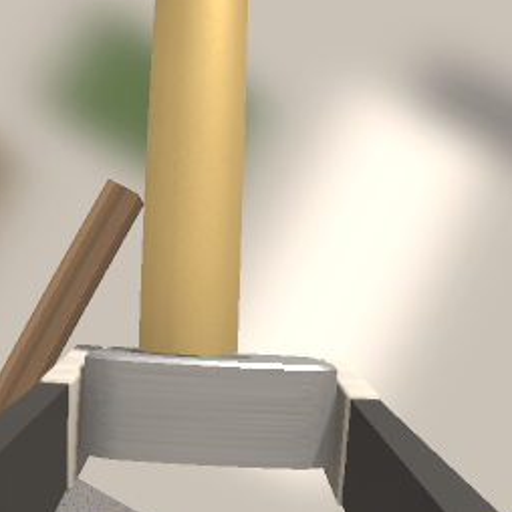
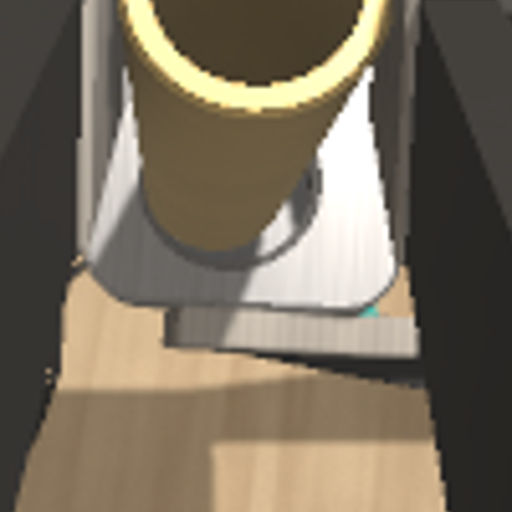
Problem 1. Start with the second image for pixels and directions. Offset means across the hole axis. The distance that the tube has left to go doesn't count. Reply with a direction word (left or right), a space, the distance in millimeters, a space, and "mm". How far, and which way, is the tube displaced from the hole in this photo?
left 1.9 mm
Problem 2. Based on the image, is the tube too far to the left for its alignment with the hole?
Yes
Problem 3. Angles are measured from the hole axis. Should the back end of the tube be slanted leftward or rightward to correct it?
It should be slanted leftward.
